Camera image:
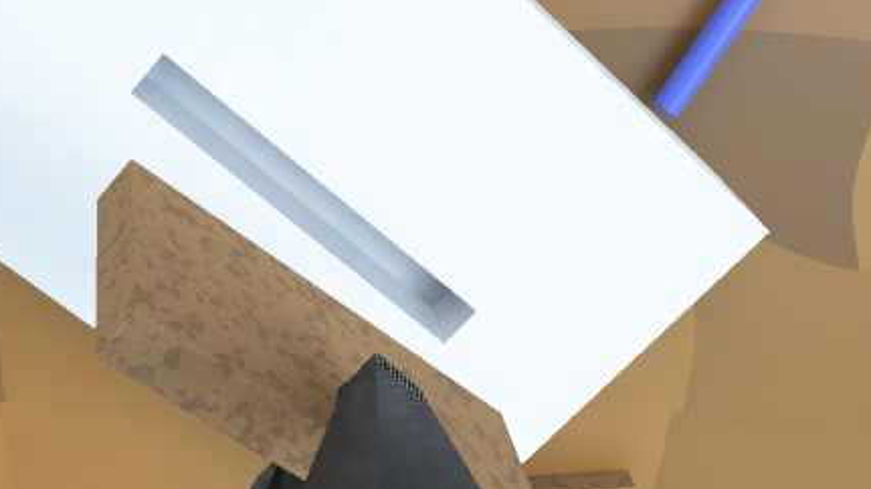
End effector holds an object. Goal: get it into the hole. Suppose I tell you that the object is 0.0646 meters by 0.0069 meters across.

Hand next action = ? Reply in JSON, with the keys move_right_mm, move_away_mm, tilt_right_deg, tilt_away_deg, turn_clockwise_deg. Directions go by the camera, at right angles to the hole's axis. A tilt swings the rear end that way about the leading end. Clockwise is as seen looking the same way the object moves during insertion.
{"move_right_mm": 1.9, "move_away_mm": 0.4, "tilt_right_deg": -3, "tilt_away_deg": -7, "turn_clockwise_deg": 1}
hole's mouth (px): (311, 207)
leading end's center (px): (313, 313)
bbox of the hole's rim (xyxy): [130, 53, 477, 344]
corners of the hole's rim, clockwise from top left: (163, 53), (477, 311), (444, 344), (130, 92)
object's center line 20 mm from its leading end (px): (334, 400)
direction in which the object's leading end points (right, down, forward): [-0.14, -0.55, 0.82]
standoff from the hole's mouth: 39 mm
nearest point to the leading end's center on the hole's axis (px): (328, 313)
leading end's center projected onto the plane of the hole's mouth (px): (299, 206)
